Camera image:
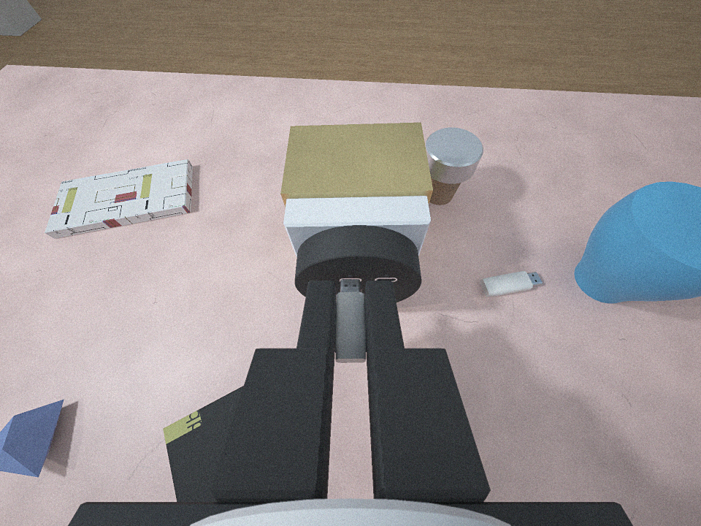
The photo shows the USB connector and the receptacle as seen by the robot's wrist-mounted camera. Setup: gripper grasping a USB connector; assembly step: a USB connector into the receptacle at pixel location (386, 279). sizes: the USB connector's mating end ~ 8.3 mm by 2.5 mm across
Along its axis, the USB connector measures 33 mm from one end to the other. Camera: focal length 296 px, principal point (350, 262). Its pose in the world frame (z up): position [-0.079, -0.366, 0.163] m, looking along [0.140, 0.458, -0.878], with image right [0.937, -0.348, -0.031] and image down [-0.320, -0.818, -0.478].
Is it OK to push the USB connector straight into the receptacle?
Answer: Not yet. Swing the USB connector's tail end 6° further from the camera, pivoting on its leading end. Move the USB connector 15.4 mm to the right and 6.8 mm further from the camera. Then guide it straight in.

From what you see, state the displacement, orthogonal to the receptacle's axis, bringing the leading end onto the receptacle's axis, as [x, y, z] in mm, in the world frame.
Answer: [14.6, -5.4, -6.2]

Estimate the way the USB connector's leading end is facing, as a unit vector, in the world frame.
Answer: [0.34, 0.93, -0.11]

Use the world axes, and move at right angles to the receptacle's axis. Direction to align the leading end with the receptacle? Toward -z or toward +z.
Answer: -z

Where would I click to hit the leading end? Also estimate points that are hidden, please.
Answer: (350, 280)

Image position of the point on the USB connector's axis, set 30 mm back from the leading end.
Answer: (350, 351)

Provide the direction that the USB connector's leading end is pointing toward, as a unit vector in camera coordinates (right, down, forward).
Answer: [-0.01, -0.82, 0.57]

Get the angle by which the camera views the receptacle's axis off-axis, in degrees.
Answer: 65°

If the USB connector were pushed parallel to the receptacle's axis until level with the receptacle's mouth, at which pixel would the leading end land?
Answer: (350, 274)

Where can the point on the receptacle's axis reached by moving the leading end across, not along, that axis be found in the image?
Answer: (386, 285)

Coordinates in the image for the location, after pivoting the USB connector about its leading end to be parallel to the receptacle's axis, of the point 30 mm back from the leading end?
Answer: (350, 353)

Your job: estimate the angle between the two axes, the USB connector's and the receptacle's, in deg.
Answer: 6°
